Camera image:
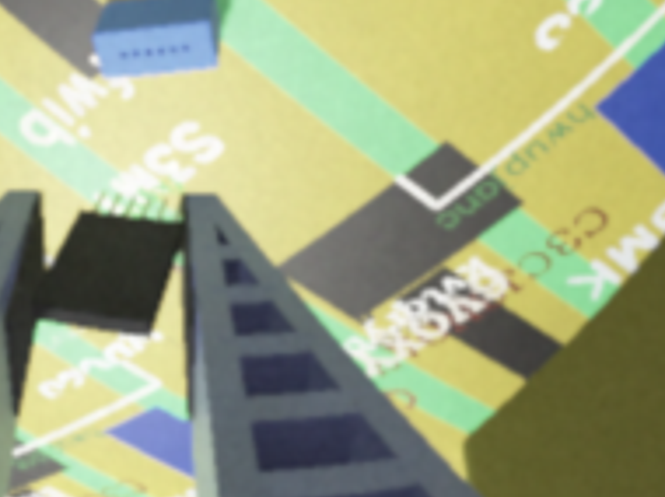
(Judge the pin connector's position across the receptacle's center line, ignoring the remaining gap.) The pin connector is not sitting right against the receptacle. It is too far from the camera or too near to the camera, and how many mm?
Too far from the camera, by 4.4 mm.
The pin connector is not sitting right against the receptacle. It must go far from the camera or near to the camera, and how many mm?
Near to the camera, by 4.4 mm.
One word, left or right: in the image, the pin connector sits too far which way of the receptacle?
right
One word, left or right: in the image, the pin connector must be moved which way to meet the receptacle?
left
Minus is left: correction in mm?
-4.1 mm
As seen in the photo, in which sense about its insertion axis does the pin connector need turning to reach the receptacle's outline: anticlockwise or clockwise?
anticlockwise
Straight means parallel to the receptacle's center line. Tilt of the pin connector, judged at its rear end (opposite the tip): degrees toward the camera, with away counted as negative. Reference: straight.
5°
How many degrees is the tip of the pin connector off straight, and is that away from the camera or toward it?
5°, away from the camera
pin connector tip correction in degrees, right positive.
-6
